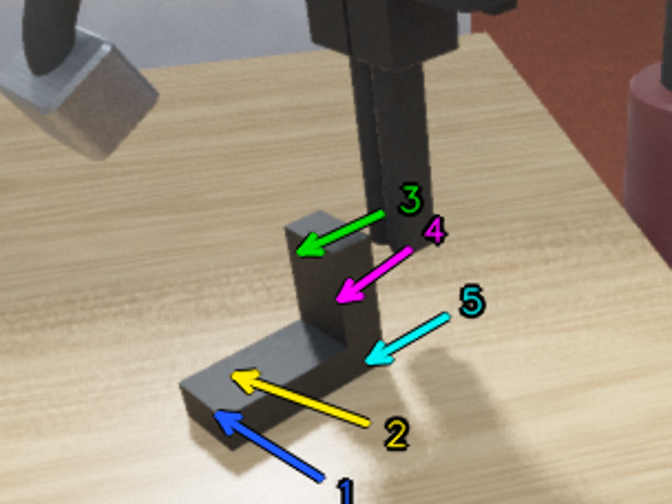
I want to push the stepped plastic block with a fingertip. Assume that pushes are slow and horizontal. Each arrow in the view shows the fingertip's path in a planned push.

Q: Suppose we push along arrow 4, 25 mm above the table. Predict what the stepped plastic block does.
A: It slides along with almost no turn.
